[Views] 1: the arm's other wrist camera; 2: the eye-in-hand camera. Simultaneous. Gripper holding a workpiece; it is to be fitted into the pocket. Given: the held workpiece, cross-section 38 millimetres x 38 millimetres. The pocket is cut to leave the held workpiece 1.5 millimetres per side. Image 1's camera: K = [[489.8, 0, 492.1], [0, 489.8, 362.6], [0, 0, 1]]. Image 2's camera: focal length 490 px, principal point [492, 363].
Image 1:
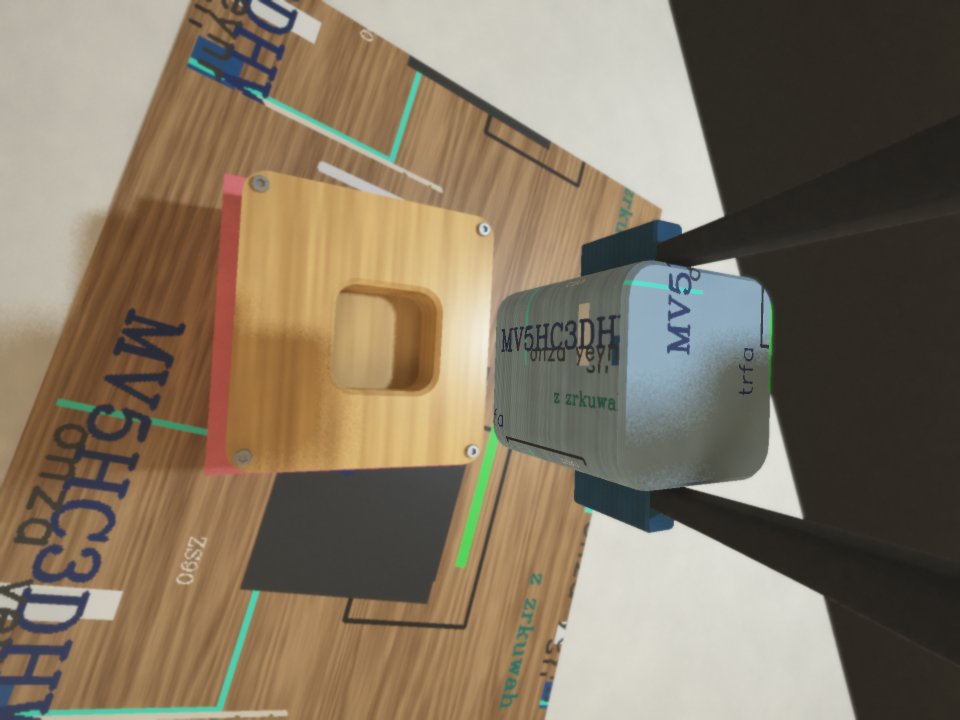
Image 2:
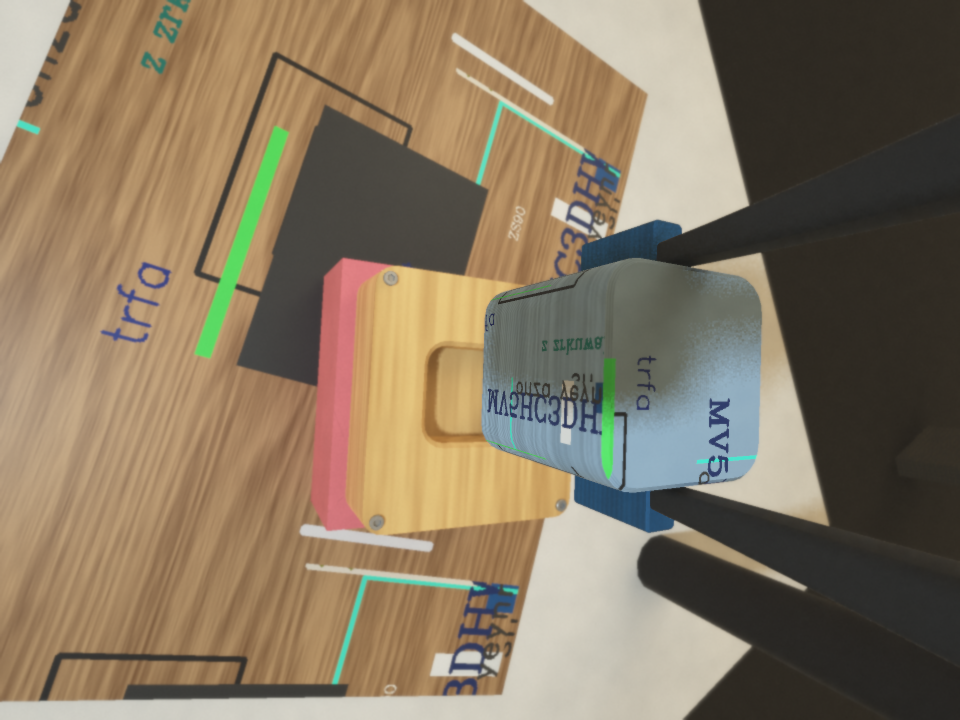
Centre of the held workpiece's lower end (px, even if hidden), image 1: [559, 372]
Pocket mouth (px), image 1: [388, 338]
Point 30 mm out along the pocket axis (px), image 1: [412, 335]
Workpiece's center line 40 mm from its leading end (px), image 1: [687, 376]
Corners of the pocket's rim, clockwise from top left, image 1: [337, 280], [439, 293], [434, 392], [331, 389]
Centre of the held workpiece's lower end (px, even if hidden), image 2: [549, 372]
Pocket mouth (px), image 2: [472, 395]
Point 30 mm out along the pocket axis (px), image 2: [506, 400]
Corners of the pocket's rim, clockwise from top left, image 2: [430, 344], [516, 350], [511, 442], [425, 443]
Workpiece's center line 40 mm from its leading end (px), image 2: [675, 376]
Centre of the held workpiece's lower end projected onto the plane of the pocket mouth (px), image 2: [428, 368]
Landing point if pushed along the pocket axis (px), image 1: [435, 368]
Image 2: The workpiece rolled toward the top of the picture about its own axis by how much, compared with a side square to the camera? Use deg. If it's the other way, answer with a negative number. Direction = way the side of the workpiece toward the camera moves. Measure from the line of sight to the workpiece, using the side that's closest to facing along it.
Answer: 0
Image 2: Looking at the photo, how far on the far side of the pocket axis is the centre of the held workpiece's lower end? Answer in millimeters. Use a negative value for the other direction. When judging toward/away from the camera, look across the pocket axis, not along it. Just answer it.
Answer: -21
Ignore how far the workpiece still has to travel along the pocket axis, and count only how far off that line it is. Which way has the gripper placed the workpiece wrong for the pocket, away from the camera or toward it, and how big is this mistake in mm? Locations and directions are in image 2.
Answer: Toward the camera, 21 mm.
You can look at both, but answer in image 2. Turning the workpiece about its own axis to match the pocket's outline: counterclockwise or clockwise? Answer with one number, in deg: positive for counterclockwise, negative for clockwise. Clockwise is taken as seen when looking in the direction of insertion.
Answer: -1
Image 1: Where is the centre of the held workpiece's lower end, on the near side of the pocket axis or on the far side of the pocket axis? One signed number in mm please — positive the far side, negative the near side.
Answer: 19
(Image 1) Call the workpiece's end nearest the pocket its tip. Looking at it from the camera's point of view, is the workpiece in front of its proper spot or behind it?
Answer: behind
